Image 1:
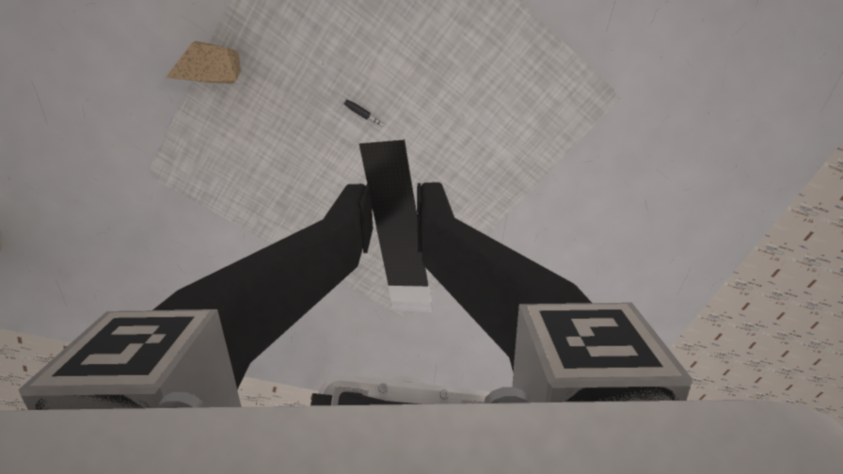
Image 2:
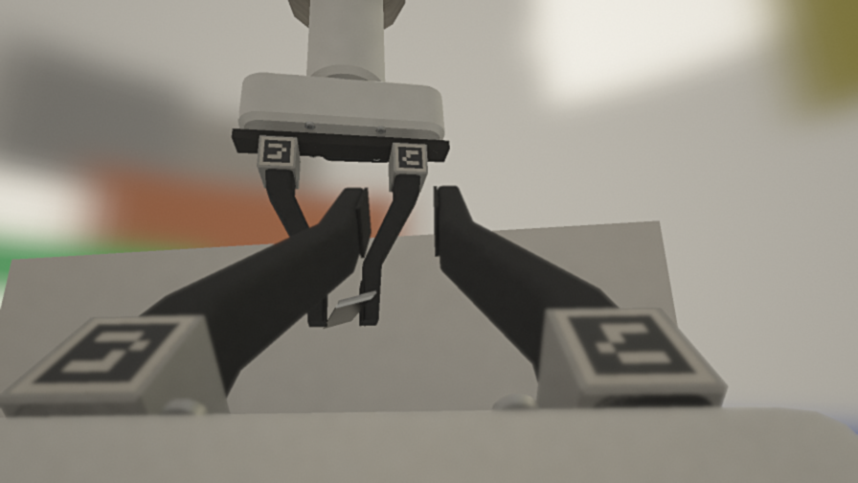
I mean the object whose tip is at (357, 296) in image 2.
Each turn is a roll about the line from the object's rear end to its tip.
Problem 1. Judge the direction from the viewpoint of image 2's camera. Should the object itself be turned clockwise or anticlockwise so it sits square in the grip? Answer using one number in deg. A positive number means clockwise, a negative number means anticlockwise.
16
